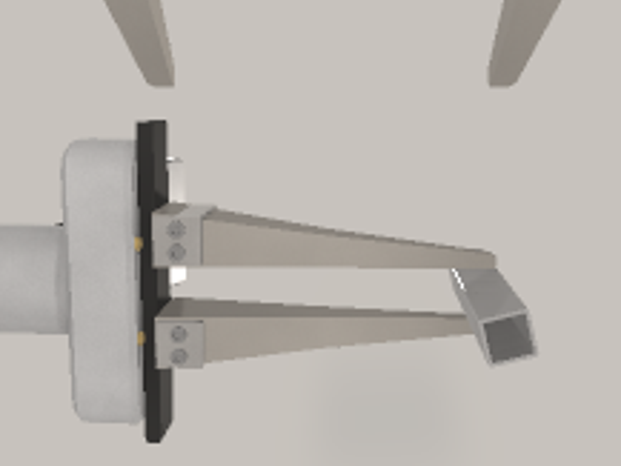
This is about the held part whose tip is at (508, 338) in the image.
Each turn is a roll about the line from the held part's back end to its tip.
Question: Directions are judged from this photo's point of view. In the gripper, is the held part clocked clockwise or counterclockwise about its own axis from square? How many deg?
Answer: counterclockwise, 16 degrees
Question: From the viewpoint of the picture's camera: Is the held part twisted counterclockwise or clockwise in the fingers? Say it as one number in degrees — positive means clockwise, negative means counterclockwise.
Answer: -16
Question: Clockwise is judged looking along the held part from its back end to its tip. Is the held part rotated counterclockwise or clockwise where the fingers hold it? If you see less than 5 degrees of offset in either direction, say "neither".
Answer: clockwise
